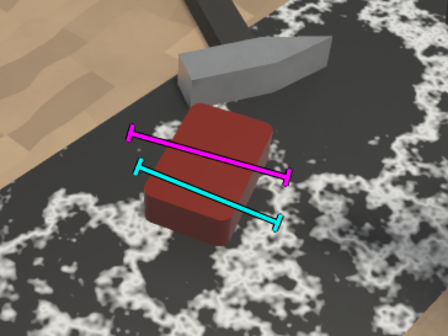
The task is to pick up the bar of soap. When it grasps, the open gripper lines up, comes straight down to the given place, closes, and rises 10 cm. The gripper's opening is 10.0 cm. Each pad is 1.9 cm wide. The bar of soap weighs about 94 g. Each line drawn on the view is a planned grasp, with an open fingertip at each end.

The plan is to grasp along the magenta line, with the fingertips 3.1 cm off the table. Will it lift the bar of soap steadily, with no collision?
No
